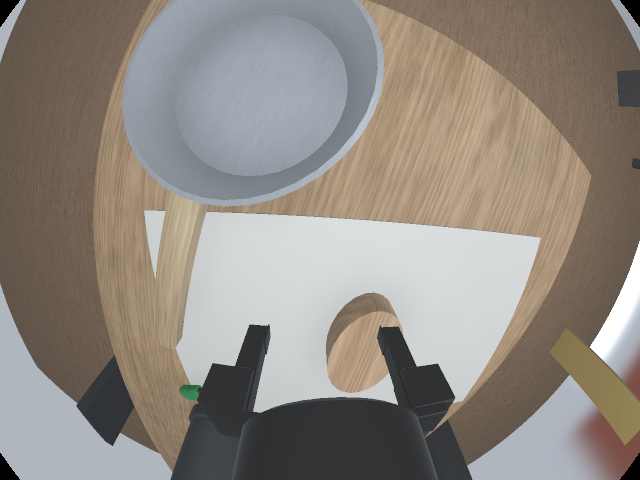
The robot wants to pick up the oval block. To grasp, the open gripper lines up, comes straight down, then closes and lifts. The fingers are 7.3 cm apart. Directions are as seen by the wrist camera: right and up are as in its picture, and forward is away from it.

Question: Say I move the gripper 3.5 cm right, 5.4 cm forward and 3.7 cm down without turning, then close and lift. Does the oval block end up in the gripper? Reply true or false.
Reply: true

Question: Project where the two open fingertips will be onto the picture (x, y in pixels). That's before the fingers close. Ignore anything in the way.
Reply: [322, 346] and [398, 344]

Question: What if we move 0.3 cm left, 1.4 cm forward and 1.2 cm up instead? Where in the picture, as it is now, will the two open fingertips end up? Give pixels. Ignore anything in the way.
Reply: [268, 307] and [370, 309]

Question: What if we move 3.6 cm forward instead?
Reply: [279, 314] and [368, 315]

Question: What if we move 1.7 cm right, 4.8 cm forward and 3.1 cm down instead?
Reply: [302, 343] and [382, 342]

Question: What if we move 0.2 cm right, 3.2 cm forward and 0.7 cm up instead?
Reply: [280, 308] and [372, 309]
